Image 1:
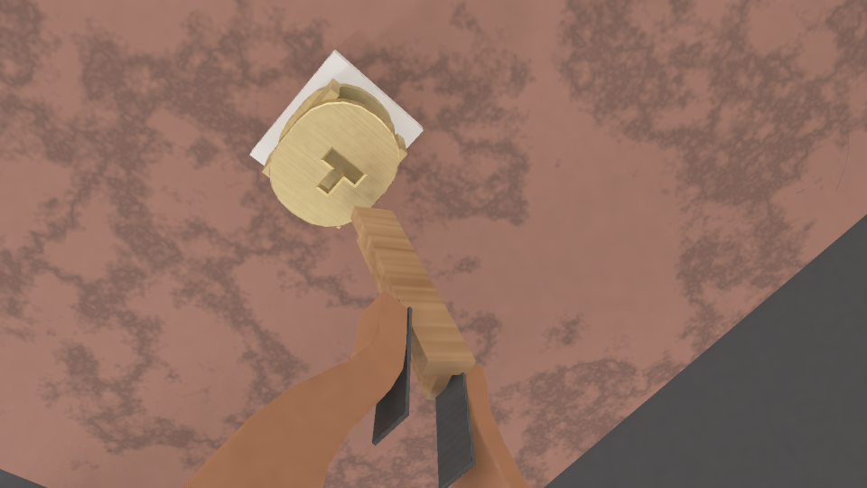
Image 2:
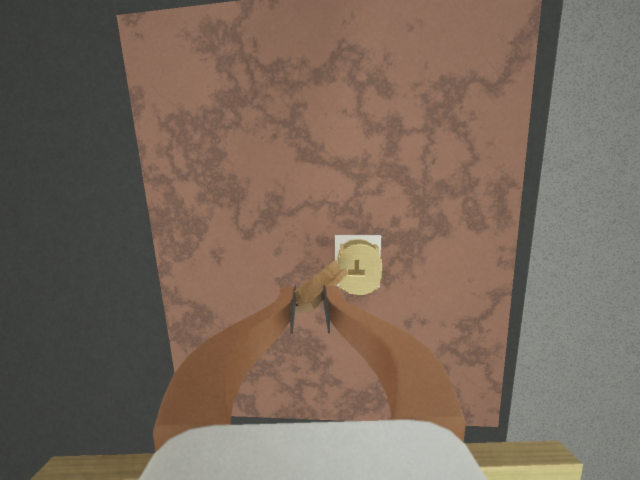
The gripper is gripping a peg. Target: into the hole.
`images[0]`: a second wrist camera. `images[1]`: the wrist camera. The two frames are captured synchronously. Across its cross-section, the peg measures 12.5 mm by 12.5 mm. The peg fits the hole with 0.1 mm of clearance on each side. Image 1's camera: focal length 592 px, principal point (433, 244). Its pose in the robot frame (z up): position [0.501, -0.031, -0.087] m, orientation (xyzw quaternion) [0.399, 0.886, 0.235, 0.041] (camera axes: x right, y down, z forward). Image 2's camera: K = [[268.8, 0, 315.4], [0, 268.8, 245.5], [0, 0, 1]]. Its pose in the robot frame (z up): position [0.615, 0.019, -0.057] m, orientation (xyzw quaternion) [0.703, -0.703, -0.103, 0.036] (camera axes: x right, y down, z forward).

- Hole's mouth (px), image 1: (335, 176)
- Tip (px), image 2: (337, 268)
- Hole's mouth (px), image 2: (356, 267)
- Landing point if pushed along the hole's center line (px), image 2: (337, 264)
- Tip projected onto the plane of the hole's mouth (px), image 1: (367, 210)
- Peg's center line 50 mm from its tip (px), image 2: (310, 292)
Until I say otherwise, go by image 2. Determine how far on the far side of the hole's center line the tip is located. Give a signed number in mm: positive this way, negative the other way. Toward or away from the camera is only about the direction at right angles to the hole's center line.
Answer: -4
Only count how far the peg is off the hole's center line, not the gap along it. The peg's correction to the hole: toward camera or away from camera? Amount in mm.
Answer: Away from camera, 4 mm.
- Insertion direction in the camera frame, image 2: [0.09, -0.20, 0.98]
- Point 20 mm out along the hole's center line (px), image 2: (358, 275)
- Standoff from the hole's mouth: 11 mm
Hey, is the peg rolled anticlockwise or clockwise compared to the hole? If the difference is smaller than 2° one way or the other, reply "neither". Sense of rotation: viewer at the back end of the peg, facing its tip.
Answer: Anticlockwise
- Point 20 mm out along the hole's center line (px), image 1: (333, 201)
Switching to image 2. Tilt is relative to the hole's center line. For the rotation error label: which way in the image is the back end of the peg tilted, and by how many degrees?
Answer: Left, 18°
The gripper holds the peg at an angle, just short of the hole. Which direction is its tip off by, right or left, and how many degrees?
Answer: Right, 18 degrees
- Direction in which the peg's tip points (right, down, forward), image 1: [-0.35, -0.58, 0.74]
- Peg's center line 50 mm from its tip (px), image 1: (422, 337)
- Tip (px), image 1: (367, 225)
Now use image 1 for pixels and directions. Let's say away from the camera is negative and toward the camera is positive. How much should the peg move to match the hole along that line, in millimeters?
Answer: +11 mm
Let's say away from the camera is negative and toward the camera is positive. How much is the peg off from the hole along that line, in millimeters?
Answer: -11 mm
